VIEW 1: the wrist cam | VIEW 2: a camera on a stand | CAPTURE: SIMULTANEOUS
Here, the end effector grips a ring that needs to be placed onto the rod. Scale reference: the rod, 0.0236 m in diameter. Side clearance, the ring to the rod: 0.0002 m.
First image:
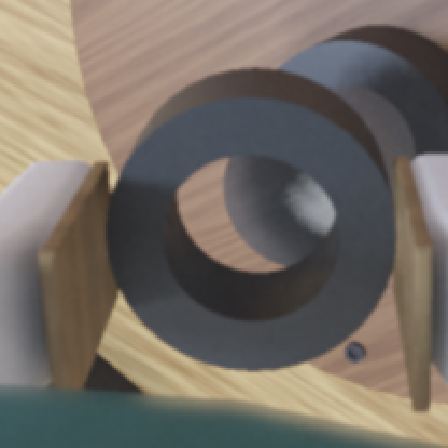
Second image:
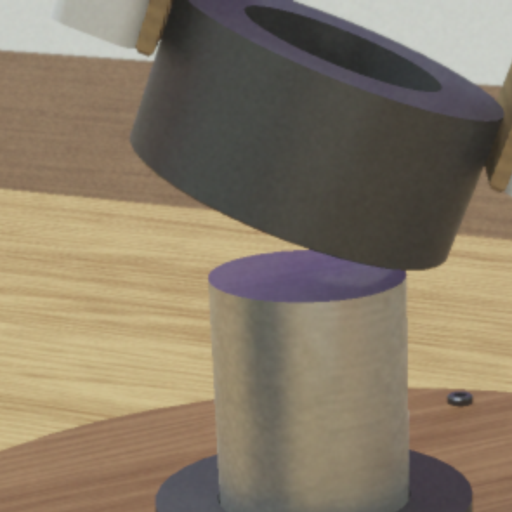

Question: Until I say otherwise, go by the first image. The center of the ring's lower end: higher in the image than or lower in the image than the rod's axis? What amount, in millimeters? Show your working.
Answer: Leading end at (257, 197), rod at (290, 197)
Gap along the axis ≈ 8.7 mm
Pushed straight on, it lands at (280, 181)
Its miss has a component of 14.5 px toward the top of the picture
Scale that way ≈ 6.12 px/mm
Offset = 14.5 / 6.12 = 2.4 mm
=> higher, 2.4 mm
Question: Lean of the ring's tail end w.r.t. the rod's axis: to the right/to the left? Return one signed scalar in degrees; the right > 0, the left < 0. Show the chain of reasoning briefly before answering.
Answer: Leading end at (257, 197)
10 mm back along its center line: (254, 219)
If it were straight, that would be at (228, 217)
The difference has a component of 23.6 px to the right
At about 6.45 px/mm, that's 23.6 / 6.45 = 3.7 mm
Its tail end leans asin(3.7 / 10) = 22° that way, so its leading end points to the left
=> 22
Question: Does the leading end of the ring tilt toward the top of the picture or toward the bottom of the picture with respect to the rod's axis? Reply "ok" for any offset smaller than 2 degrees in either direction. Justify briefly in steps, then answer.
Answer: Leading end at (257, 197)
10 mm back along its center line: (254, 219)
If it were straight, that would be at (228, 217)
The difference has a component of 0.7 px toward the bottom of the picture
At about 6.68 px/mm, that's 0.7 / 6.68 = 0.1 mm
Its tail end leans asin(0.1 / 10) = 1° that way, so its leading end points toward the top of the picture
=> ok
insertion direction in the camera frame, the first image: [0.37, -0.30, 0.88]
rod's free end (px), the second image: (307, 275)
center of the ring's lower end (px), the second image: (290, 197)
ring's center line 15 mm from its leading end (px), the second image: (334, 75)
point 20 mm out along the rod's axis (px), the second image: (302, 102)
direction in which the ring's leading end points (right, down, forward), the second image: [-0.37, 0.84, 0.41]
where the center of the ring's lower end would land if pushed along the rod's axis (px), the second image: (293, 269)
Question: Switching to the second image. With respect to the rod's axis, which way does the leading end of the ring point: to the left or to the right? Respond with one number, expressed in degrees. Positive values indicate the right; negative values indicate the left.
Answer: -21
